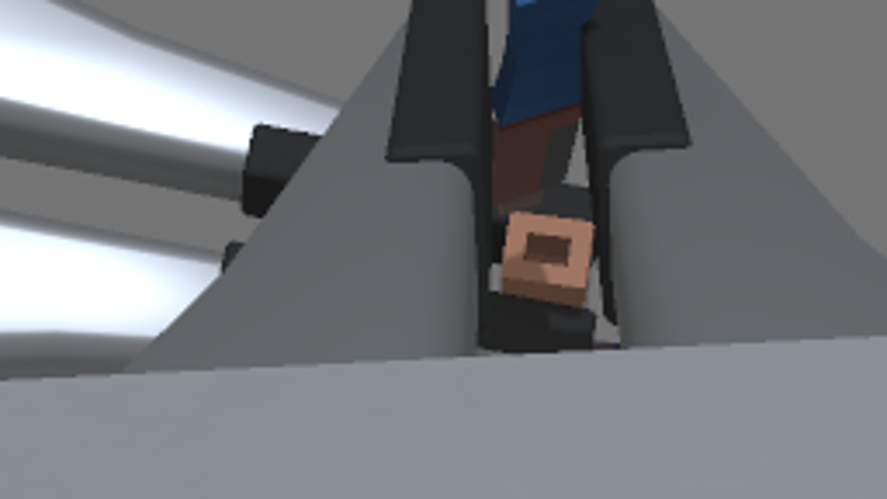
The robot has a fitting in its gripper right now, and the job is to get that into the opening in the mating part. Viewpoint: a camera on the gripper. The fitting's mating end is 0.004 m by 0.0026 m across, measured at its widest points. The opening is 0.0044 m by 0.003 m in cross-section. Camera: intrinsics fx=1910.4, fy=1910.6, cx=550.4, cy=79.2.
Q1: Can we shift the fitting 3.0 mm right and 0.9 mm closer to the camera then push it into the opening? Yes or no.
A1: No. Swing the fitting's tail end 4° left and 2° farther from the camera, pivoting on its tip. Roll it 29° clockwise, as seen from its tail end. Then make that move, and guide it straight in.
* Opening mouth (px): [547, 249]
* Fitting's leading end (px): [515, 198]
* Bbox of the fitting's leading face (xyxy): [490, 179, 541, 218]
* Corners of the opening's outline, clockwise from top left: [527, 232], [571, 238], [567, 266], [523, 260]
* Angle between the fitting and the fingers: 42°
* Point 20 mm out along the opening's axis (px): [548, 169]
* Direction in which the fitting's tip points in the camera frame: [-0.08, 0.40, 0.91]
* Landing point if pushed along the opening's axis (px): [517, 240]
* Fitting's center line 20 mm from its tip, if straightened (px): [513, 108]
